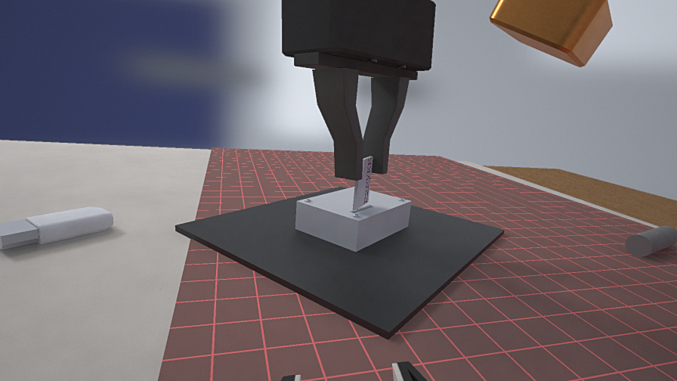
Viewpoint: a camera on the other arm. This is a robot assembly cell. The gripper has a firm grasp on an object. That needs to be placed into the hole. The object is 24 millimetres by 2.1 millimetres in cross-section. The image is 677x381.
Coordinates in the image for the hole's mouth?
[362, 208]
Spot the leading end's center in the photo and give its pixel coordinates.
[360, 205]
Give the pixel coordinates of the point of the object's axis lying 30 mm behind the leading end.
[365, 161]
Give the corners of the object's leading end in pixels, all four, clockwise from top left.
[352, 210], [365, 201], [368, 202], [355, 210]
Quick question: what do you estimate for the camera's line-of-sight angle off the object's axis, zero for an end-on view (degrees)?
73°
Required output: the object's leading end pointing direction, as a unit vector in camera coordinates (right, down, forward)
[-0.08, 0.96, 0.25]
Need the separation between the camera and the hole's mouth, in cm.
24.9 cm
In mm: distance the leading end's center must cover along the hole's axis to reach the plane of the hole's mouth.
2.1 mm
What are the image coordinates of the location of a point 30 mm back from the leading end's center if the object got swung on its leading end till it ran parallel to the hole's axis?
[365, 161]
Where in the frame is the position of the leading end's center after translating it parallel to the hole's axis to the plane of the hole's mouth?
[360, 208]
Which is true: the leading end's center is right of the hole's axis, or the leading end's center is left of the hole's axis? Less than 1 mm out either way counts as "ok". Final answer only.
left
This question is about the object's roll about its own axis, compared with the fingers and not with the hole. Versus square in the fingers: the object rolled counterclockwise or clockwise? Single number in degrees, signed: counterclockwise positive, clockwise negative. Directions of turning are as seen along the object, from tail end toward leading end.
13
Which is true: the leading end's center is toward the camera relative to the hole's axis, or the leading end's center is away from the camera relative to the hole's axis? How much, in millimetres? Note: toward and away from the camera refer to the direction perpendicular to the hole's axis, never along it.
Unclear from this view: somewhere between 6.0 mm toward and 4.0 mm away. I'd look again from closer, or from another side.
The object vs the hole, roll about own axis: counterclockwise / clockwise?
counterclockwise
